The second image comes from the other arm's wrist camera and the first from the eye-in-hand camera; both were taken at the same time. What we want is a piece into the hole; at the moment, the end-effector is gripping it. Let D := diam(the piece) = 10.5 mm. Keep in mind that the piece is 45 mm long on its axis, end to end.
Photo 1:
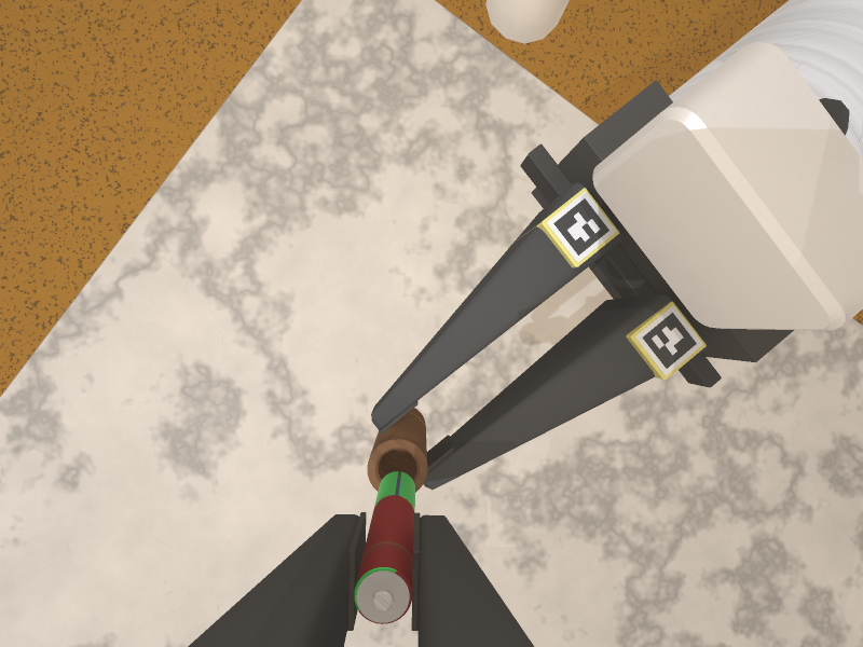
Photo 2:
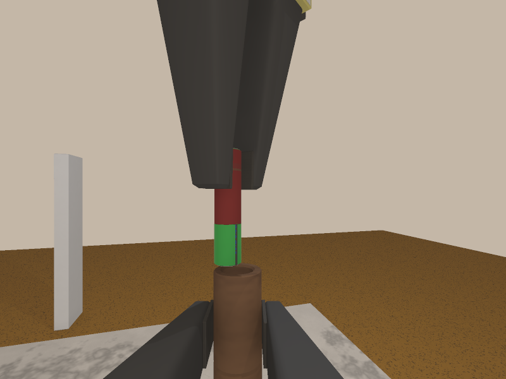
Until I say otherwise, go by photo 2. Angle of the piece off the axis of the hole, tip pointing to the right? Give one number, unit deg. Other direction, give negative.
-0.2
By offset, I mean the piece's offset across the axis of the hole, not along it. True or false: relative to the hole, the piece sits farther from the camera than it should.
True
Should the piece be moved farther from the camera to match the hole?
No
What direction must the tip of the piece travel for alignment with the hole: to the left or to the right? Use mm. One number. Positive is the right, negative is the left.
4
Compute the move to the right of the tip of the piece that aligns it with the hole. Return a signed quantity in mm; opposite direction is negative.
4
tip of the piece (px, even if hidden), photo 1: (397, 488)
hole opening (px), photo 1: (397, 469)
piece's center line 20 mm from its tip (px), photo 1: (392, 525)
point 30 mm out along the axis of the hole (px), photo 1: (389, 524)
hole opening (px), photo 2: (237, 269)
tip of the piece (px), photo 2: (227, 263)
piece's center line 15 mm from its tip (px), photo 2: (227, 224)
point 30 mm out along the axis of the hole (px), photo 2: (237, 188)
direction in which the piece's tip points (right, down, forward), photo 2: [0.00, 1.00, -0.04]
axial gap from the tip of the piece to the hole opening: 1 mm
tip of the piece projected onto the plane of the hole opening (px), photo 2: (227, 266)
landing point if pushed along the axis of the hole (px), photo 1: (397, 486)
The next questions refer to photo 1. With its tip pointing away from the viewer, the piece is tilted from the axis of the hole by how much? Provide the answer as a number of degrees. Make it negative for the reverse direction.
0.3
